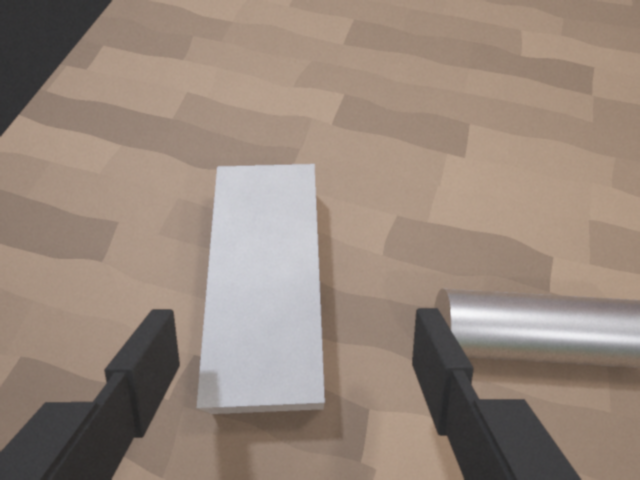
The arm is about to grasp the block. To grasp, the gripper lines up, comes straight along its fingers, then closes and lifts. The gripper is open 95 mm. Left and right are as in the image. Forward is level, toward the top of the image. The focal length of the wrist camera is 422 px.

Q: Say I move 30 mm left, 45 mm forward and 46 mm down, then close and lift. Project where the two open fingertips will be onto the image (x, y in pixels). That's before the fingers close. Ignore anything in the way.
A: (158, 277) and (332, 276)

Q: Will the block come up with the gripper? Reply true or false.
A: true

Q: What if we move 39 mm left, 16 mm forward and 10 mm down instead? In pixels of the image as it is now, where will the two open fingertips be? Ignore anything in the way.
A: (100, 308) and (317, 307)

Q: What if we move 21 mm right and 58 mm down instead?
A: (250, 365) and (431, 364)

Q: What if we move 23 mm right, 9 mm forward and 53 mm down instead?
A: (253, 345) and (434, 344)

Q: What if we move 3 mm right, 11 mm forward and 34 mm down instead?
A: (207, 333) and (403, 332)
